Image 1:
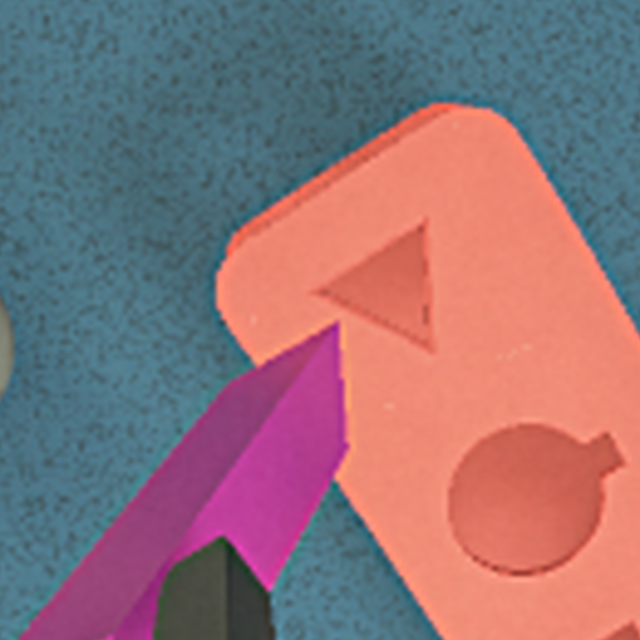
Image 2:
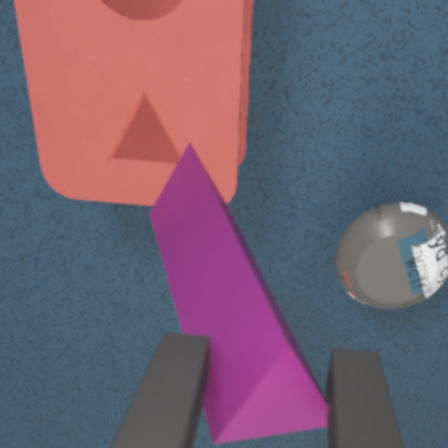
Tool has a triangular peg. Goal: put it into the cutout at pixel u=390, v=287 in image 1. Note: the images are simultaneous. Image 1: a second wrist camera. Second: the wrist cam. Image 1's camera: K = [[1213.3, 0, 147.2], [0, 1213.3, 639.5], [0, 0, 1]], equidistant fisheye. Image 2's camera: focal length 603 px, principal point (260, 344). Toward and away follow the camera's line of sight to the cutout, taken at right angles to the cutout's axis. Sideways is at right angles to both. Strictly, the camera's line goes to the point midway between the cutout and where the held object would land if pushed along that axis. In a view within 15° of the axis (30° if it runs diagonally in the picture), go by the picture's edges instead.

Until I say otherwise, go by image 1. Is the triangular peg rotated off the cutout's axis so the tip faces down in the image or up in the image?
Up
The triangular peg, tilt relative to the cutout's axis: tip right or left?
Right
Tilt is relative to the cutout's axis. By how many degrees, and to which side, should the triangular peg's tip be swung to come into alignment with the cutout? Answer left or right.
16.0 degrees, left
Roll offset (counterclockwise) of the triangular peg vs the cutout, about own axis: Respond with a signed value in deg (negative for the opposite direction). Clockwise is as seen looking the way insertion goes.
-0.1
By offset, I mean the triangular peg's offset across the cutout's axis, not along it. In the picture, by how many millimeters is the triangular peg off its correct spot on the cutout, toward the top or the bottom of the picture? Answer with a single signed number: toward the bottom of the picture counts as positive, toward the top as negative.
+11 mm
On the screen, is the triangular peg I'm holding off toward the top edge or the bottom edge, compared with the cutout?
bottom
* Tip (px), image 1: (304, 385)
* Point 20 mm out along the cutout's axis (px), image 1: (400, 307)
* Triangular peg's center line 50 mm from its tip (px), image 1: (192, 547)
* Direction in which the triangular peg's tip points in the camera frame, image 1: [0.38, -0.57, 0.73]
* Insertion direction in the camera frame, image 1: [0.11, -0.44, 0.89]
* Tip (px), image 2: (189, 189)
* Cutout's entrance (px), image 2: (146, 141)
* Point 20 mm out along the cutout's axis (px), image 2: (130, 164)
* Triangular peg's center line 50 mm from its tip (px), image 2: (232, 291)
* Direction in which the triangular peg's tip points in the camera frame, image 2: [-0.26, -0.61, 0.75]
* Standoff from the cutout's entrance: 32 mm
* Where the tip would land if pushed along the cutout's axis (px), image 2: (207, 147)
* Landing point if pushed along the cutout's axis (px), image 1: (302, 341)
